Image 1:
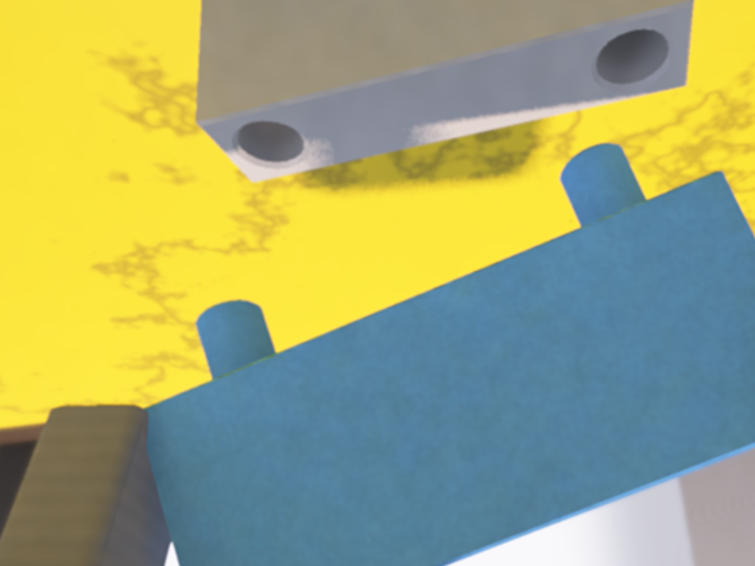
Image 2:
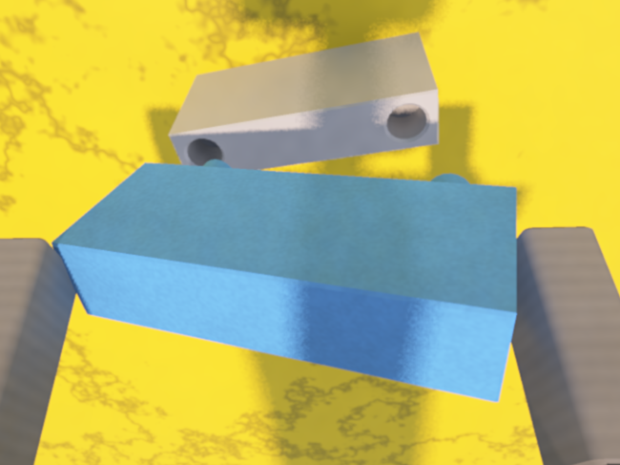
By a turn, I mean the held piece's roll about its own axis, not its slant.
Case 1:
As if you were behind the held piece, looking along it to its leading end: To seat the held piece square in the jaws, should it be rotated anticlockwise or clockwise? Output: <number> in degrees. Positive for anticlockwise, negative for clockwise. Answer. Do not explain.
-5.9

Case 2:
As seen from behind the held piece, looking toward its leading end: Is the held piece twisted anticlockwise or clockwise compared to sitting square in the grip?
anticlockwise

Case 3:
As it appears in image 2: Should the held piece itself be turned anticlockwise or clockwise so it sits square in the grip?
clockwise

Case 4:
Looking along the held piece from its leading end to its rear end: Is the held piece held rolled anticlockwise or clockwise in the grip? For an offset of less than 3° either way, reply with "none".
clockwise

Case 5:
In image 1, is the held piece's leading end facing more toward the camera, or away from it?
away
